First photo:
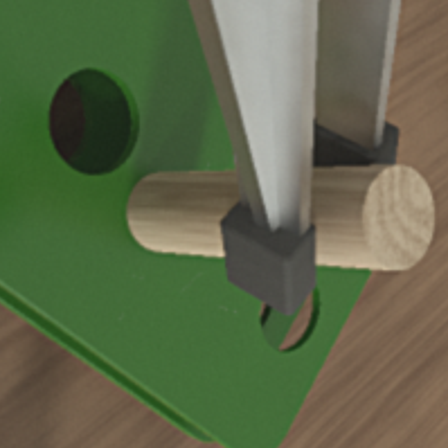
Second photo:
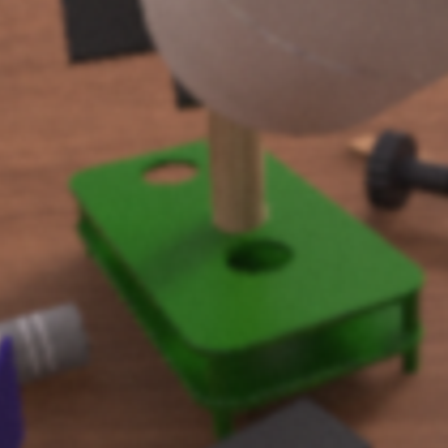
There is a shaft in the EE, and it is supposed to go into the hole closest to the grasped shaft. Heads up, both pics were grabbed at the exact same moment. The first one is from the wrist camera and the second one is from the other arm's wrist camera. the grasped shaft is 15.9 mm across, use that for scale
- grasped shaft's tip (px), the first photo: [161, 212]
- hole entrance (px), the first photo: [95, 122]
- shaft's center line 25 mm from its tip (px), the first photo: [236, 213]
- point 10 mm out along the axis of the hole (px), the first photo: [127, 123]
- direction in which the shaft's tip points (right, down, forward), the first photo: [-0.67, -0.06, 0.74]
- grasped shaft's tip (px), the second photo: [239, 218]
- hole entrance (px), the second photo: [258, 256]
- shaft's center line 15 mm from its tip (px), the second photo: [237, 174]
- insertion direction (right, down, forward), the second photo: [0.06, 0.90, 0.43]
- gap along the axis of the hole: 1.1 mm
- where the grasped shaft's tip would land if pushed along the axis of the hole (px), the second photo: [239, 221]
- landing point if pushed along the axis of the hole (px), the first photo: [158, 211]

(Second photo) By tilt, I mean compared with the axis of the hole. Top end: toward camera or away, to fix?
away

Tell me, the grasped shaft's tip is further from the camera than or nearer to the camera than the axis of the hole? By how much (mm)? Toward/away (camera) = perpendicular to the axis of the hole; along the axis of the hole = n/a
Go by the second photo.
22.6 mm further

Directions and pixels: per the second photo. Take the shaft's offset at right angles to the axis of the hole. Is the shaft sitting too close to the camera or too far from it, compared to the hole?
Too far

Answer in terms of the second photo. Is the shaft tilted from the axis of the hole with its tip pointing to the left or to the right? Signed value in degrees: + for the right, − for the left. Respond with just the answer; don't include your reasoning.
-2

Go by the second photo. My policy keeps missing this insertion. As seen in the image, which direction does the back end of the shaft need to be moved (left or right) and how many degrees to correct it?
Left, 2 degrees

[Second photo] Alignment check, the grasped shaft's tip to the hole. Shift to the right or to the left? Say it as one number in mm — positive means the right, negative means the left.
4.5

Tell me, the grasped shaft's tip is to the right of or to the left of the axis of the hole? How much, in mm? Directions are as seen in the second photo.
4.5 mm left
